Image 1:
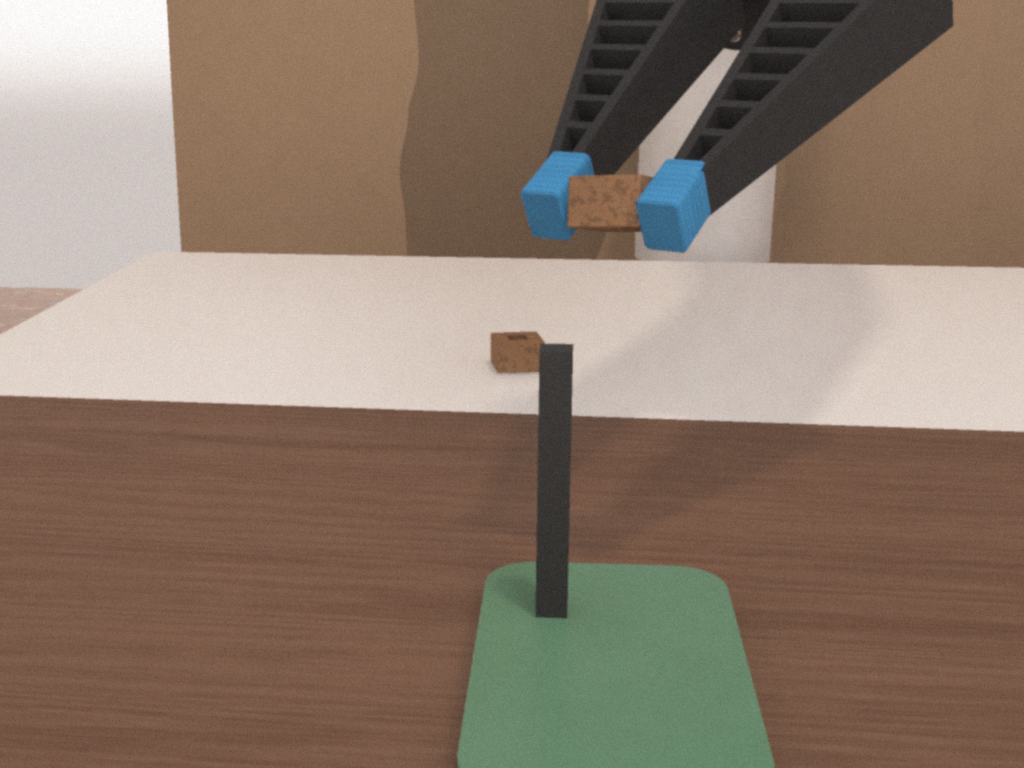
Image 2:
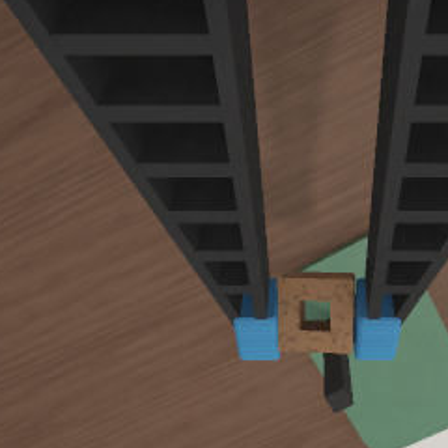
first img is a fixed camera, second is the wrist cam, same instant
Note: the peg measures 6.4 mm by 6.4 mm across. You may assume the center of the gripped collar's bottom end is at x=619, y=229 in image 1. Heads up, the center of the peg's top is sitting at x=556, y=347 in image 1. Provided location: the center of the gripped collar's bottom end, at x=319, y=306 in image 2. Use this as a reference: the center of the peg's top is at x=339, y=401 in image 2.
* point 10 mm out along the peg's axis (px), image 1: x=557, y=295
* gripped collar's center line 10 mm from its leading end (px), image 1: x=621, y=182
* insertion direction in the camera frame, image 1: [-0.01, 0.96, 0.27]
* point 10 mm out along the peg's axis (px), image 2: x=340, y=420
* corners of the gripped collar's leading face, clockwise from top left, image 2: x=284, y=271, x=355, y=272, x=353, y=341, x=284, y=339
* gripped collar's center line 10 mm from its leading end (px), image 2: x=315, y=315
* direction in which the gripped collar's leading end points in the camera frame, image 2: [0.09, -0.22, 0.97]
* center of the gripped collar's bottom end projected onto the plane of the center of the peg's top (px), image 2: x=319, y=282
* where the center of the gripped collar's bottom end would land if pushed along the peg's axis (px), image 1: x=617, y=309
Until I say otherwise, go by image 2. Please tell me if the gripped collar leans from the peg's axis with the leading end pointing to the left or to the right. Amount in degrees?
right, 5°
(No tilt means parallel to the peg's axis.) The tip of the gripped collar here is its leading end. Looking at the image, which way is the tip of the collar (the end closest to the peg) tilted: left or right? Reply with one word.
right
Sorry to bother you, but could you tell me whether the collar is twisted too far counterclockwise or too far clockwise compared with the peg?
Clockwise
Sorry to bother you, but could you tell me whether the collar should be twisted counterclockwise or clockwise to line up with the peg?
Counterclockwise
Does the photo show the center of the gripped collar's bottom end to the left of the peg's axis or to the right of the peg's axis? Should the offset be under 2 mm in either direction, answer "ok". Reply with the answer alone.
left
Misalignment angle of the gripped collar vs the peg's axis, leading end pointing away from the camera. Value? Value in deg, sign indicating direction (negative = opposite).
11
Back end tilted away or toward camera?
toward
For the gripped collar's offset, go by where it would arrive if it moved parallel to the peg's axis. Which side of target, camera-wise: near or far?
Near.
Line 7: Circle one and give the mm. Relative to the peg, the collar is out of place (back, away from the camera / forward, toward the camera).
Forward, toward the camera, 37 mm
